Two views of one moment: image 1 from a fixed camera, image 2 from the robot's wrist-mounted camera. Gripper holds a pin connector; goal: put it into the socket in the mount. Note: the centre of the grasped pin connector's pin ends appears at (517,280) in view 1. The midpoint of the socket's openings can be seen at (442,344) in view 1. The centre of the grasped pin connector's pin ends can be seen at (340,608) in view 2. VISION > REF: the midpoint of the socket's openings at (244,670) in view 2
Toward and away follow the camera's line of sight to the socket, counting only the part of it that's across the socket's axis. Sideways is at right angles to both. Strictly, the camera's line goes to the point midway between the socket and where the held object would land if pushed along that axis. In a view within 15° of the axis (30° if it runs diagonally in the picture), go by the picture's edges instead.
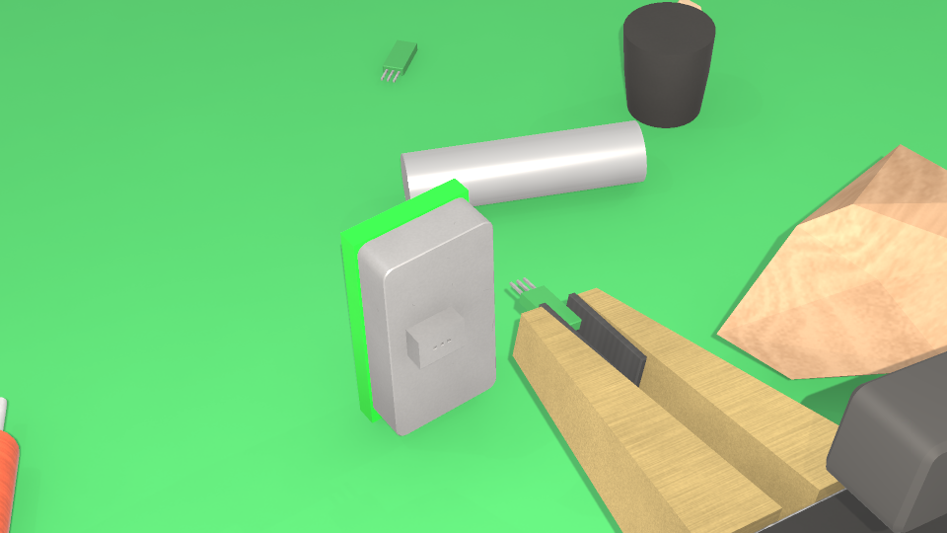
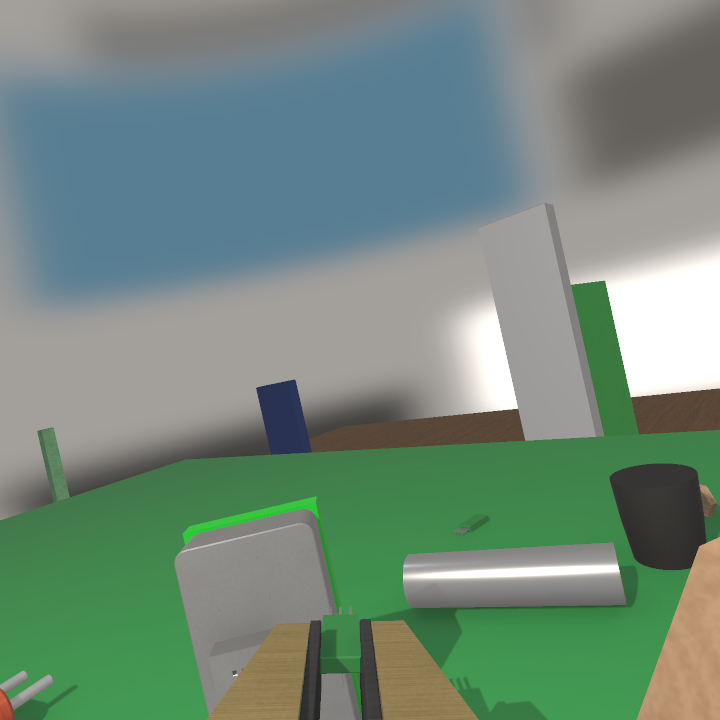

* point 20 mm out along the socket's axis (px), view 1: (482,384)
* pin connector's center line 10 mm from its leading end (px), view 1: (537,299)
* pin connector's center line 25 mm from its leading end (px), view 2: (340,665)
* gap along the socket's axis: 0 mm
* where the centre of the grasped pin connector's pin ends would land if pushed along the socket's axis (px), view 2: (340,607)
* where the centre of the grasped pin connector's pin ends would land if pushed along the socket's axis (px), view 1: (516,280)
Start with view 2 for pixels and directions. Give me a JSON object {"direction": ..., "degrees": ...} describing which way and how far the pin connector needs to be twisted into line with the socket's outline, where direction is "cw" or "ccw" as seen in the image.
{"direction": "ccw", "degrees": 12}
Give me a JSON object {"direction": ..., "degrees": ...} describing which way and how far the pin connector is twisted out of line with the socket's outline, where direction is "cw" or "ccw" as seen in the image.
{"direction": "cw", "degrees": 12}
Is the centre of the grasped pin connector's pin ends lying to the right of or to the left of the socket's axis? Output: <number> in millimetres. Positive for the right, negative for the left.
22
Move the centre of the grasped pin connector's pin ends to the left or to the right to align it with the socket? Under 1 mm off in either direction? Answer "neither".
left
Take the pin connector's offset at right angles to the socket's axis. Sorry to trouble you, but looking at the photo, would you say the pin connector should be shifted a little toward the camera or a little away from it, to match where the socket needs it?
away
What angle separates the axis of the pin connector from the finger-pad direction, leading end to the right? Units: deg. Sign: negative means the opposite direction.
0
